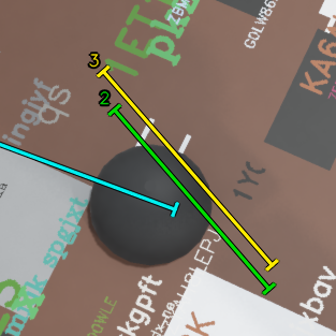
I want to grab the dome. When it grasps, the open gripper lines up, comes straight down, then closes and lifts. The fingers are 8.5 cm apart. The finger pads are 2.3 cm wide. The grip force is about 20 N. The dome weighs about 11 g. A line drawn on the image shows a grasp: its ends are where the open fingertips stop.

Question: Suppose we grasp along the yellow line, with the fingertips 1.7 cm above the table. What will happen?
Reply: It slips out of the fingers as they lift.
